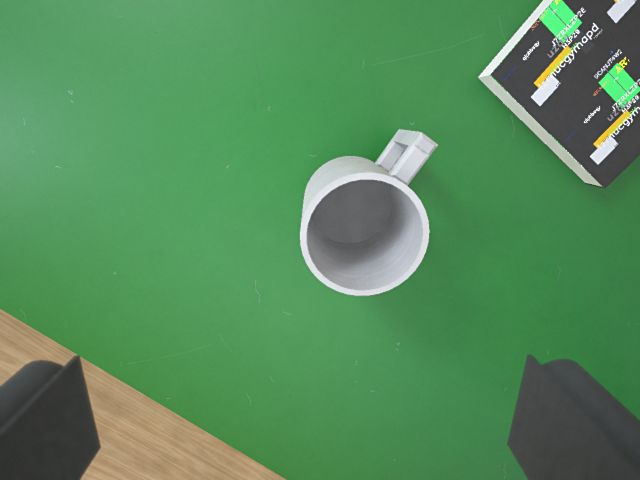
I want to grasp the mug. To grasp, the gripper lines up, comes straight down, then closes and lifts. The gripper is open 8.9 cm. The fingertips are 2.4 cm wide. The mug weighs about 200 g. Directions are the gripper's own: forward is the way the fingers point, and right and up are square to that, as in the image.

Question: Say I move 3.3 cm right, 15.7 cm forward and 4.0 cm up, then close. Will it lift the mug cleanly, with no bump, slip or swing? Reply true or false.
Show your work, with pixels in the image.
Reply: Open fingertips: (290, 147) and (441, 149)
Their height above the table: 6.2 cm
Way in: clear.
The fingers overlap it by 2.7 cm from their tips.
Width at the pads: 1.7 cm
Once gripped, the pads press on it head-on.
Weight: about 200 g
Center of mass: (360, 207), 4.2 cm horizontally from the middle of where it's gripped
The pads can hold that.
Answer: true

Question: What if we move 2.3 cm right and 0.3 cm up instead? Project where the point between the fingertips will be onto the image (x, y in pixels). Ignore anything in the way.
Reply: (414, 389)

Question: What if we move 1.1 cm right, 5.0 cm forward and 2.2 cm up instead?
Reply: (341, 230)

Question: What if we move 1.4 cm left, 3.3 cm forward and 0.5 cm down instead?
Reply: (260, 332)
